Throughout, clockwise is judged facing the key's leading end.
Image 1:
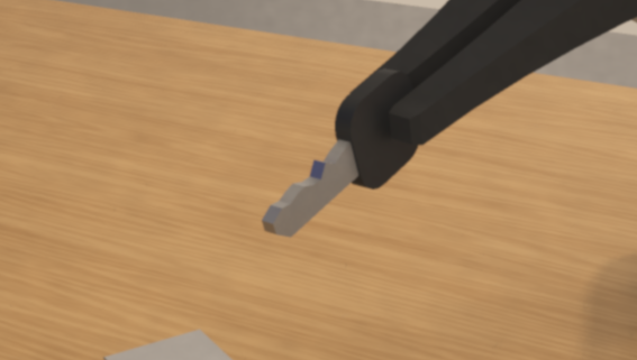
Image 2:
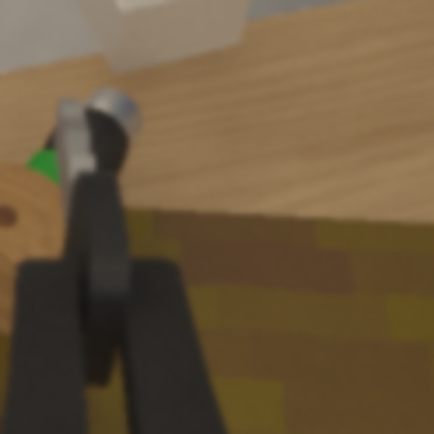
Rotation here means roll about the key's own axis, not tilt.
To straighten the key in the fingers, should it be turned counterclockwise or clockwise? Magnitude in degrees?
clockwise, 5.3 degrees
